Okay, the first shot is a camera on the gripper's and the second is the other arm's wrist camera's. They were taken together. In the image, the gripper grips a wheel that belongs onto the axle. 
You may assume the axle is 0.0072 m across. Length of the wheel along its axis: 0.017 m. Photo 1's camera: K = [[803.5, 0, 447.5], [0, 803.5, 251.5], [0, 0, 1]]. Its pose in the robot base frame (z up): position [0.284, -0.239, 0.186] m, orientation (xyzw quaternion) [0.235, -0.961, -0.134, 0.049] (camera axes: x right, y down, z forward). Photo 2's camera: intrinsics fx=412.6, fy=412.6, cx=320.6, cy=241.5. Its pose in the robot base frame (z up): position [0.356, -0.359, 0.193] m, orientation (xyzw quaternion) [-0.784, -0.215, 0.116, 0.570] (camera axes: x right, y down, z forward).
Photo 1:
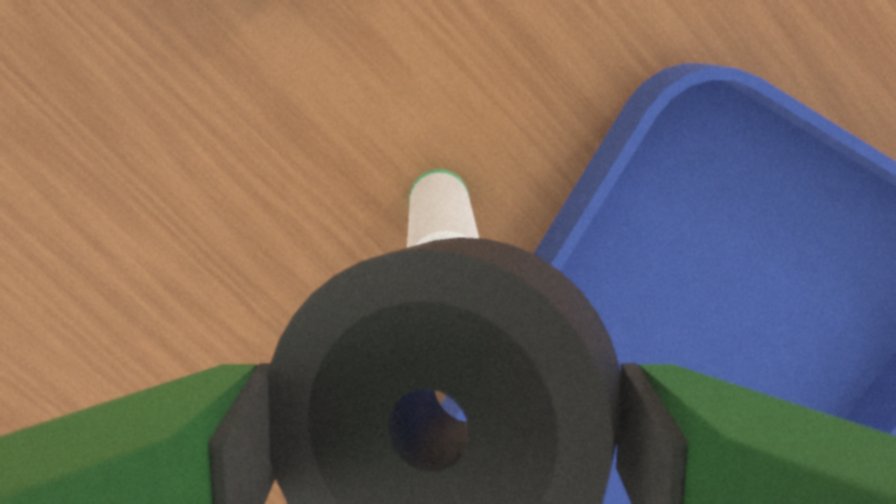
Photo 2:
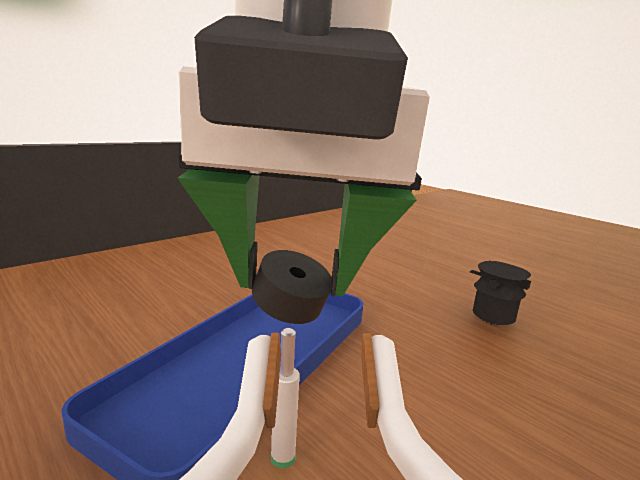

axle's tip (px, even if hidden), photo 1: (450, 327)
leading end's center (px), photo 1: (468, 387)
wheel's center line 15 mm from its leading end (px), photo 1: (432, 425)
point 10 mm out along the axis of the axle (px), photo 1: (453, 356)
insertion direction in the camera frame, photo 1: [-0.03, -0.28, 0.96]
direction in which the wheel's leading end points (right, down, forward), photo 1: [0.26, -0.09, 0.96]
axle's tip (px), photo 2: (288, 330)
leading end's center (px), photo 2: (286, 298)
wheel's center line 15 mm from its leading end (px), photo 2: (296, 275)
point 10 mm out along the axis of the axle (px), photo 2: (289, 313)
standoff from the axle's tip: 1.73 cm
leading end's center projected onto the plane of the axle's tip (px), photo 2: (285, 329)
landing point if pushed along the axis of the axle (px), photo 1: (461, 332)

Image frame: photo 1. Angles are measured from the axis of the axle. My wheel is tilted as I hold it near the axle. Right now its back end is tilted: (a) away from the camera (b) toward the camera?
b

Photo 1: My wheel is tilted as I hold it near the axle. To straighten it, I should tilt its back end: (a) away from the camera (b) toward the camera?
a

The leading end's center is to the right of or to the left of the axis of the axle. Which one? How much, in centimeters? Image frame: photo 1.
right, 0.14 cm

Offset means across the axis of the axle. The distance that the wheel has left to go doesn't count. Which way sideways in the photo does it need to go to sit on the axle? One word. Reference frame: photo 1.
left

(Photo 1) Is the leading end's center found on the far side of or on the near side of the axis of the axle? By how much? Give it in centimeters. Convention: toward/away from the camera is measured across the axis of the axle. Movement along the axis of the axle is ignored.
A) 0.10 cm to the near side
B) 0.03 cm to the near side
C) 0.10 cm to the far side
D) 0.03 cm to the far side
C

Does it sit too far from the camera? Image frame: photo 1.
Yes.

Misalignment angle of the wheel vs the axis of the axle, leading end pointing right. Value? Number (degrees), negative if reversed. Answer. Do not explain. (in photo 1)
16

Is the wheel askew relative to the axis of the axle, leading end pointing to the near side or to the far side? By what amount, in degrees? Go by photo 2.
far side, 12°

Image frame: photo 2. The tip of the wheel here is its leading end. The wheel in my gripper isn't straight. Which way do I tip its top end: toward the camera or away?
Away from the camera.
